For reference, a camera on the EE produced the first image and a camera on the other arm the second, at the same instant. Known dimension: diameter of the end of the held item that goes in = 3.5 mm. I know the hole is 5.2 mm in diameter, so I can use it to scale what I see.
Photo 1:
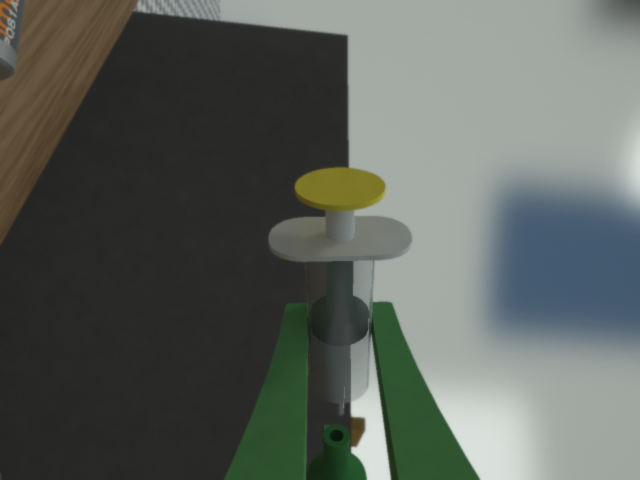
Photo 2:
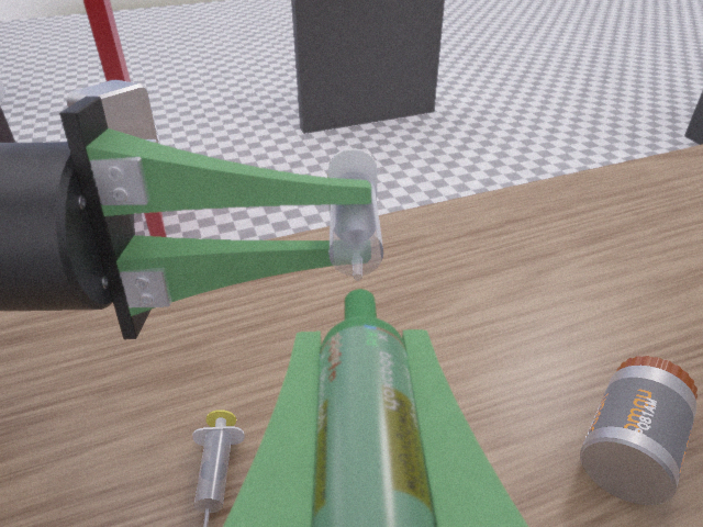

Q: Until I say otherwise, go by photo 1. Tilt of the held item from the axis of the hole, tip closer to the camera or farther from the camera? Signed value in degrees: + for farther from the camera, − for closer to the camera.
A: 0
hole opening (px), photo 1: [336, 435]
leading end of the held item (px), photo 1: [339, 412]
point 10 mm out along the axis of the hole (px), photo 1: [336, 417]
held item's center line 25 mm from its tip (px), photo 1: [339, 359]
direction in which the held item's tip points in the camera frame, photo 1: [0.02, 0.86, 0.51]
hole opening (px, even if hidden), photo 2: [359, 301]
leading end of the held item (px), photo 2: [357, 277]
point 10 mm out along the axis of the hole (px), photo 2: [358, 284]
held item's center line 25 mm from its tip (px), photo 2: [355, 241]
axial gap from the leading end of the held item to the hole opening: 12.6 mm
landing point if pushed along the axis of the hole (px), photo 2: [359, 299]
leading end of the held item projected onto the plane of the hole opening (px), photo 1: [339, 436]
